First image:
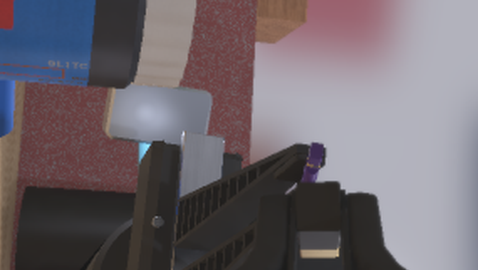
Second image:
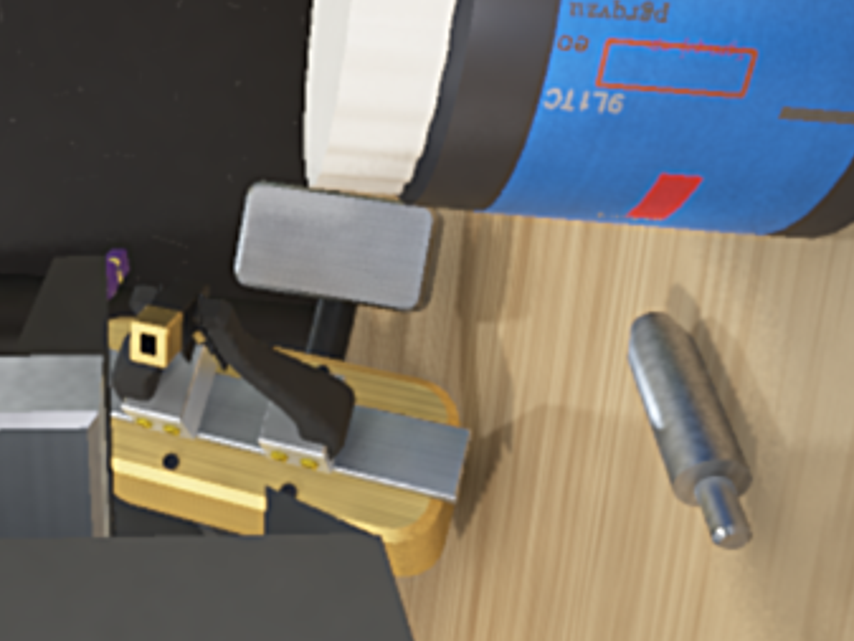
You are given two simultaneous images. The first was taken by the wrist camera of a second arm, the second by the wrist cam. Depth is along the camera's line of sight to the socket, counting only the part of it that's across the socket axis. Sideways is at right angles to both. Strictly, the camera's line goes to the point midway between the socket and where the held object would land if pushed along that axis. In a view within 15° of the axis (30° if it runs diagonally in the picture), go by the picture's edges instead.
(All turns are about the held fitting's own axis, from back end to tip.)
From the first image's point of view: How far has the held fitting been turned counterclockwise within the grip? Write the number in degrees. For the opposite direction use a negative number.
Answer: -7.6
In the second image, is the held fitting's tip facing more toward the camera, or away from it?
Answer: Away
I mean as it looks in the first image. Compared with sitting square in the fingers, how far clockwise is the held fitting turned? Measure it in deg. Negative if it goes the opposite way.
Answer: 7.6
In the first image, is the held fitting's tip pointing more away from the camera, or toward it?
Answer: Toward
